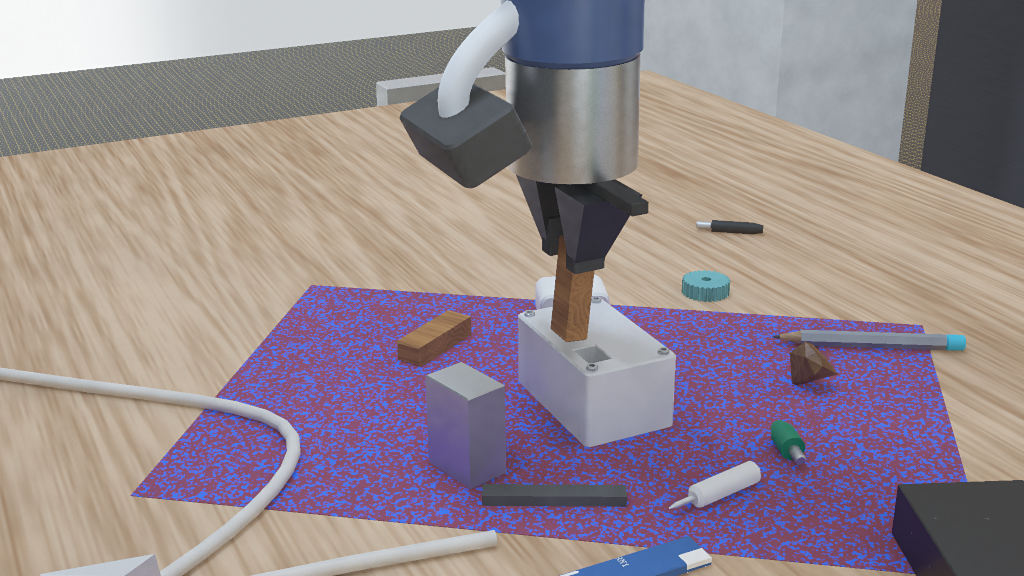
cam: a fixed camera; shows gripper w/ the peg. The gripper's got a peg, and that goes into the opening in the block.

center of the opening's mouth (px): [592, 353]
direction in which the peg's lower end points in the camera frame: [-0.08, 0.93, 0.36]
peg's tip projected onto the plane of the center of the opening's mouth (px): [568, 347]
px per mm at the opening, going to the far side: 0.9
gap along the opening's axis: 0.66 cm
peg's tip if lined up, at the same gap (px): [592, 341]

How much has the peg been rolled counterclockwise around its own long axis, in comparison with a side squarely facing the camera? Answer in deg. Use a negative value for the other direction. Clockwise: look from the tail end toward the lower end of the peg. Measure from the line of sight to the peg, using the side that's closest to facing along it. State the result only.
30

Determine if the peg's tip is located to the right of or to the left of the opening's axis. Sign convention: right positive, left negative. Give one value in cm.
-1.22

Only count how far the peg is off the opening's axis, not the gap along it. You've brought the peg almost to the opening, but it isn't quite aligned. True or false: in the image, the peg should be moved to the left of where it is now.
False
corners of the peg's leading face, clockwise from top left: [552, 330], [570, 328], [584, 340], [566, 342]

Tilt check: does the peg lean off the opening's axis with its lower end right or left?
left
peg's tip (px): [568, 335]

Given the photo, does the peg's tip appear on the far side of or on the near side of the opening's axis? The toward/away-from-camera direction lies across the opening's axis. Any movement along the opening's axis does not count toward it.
far side

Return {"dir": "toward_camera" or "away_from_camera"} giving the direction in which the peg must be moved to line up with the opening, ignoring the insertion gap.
{"dir": "toward_camera"}
